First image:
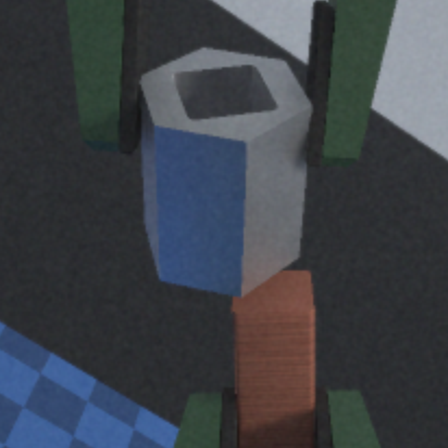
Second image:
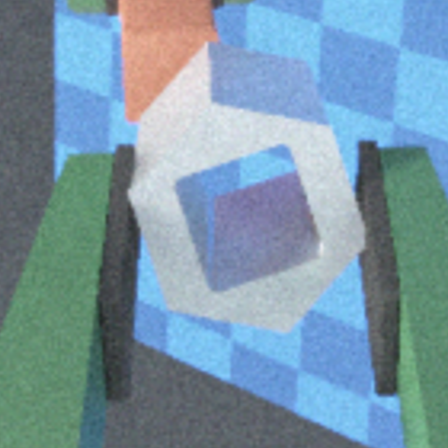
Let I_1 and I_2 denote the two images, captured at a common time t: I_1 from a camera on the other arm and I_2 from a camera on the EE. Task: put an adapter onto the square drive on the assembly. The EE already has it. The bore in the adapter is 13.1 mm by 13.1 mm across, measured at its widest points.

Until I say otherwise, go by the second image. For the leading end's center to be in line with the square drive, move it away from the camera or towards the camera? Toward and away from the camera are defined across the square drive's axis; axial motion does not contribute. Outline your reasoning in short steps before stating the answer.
The second image: leading end at [240, 135], square drive at [171, 78]
The first image: leading end at [220, 243], square drive at [272, 290]
Let g be the gap along the axis, d the offset away from the second image's camera, and s the offset to the right in the second image
s ≈ 7.6 mm
In the second image it looks 8.3 mm out along the axis: 0.48 g + 0.88 d - 0.04 s = 8.3
In the first image it looks 7.9 mm out along the axis: 0.86 g + 0.5 d - 0.06 s = 7.9
Solving: g = 5.9 mm, d = 6.6 mm
Answer: towards

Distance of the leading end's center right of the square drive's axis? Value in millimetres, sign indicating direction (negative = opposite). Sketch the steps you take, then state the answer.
Leading end at [240, 135], square drive at [171, 78]
Gap along the axis ≈ 5.7 mm
Pushed straight on, it lands at [235, 112]
Its miss has a component of 57.6 px right
Scale that way ≈ 7.54 px/mm
Offset = 57.6 / 7.54 = 7.6 mm
Answer: 7.6

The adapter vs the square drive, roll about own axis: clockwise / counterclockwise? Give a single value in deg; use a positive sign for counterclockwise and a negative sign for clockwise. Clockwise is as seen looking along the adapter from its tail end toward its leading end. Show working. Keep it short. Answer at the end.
Across its leading end, its midline runs from [156, 163] to [323, 107]
Matched to the square drive, that would run from [152, 139] to [327, 131]
So it's rolled about 16° counterclockwise
Answer: 16

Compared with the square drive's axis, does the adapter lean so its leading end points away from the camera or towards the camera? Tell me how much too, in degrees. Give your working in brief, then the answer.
If it were straight, the adapter would be seen about 32° from end-on
It's seen about 17° from end-on
Its tail end leans 32 - 17 = 15° towards the camera, so its leading end points away from the camera
Answer: away, 15°

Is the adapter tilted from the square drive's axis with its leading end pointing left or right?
right
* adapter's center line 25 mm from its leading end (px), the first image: [223, 117]
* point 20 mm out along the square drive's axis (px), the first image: [270, 176]
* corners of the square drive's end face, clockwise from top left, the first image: [234, 272], [310, 270], [314, 311], [231, 312]
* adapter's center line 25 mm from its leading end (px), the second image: [247, 203]
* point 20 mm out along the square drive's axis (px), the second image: [181, 161]
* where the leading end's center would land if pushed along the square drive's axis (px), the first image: [222, 273]

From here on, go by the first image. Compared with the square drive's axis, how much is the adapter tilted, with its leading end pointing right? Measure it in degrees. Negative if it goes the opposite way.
-3

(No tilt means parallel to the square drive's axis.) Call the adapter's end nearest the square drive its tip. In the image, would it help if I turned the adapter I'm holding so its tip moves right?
Yes
